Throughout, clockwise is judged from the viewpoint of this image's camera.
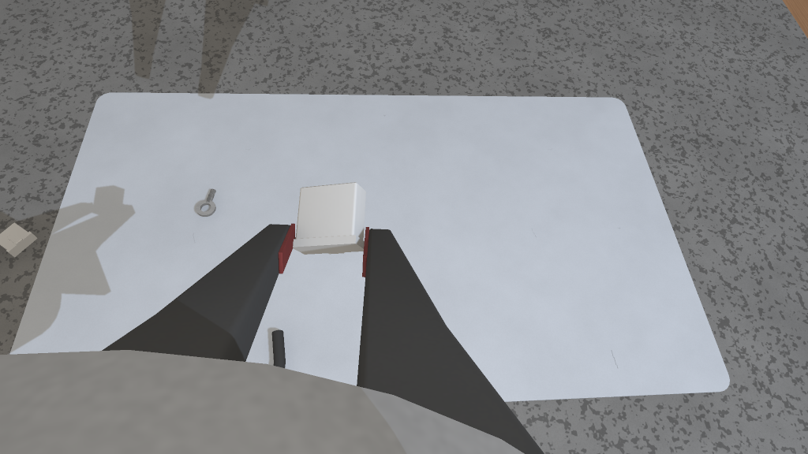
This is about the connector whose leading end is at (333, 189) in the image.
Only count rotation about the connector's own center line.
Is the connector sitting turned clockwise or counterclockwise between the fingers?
counterclockwise
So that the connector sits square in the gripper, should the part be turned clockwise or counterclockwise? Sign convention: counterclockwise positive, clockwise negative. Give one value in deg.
-21
